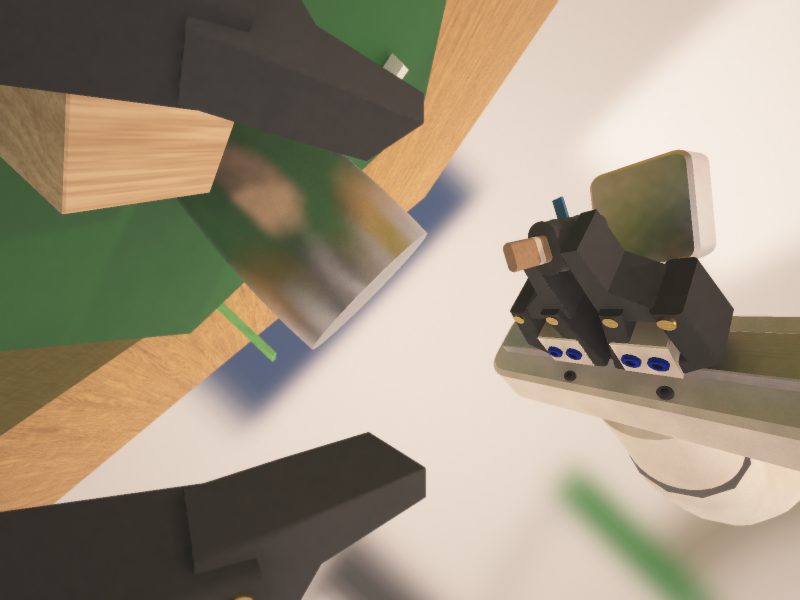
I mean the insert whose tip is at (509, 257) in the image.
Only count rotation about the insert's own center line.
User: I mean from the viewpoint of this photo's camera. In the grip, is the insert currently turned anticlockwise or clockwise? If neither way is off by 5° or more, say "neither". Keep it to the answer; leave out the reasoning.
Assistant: anticlockwise
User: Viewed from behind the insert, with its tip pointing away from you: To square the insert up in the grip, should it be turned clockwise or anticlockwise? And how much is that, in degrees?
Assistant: 9° anticlockwise
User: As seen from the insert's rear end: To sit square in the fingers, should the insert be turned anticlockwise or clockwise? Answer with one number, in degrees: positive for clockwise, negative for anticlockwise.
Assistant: -9
